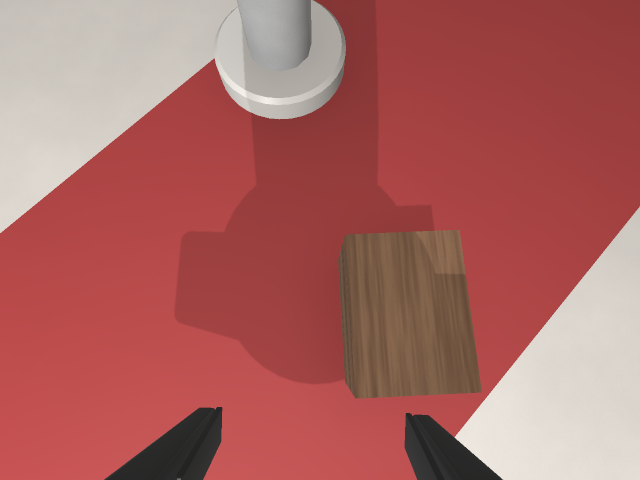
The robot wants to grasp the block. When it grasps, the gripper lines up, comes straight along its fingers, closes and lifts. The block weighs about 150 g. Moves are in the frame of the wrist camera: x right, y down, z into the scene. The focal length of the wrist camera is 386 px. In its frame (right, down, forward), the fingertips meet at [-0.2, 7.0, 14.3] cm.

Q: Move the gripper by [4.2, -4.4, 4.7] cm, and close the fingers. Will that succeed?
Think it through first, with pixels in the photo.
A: Open fingertips: [331, 289] and [469, 294]
Their height above the table: 5.0 cm
Way in: clear.
The fingers overlap it by 1.5 cm from their tips.
Width at the pads: 5.5 cm
Once gripped, the pads press on it about 5° from head-on.
Weight: about 150 g
Center of mass: [396, 313]
The pads can hold that.
Answer: Yes
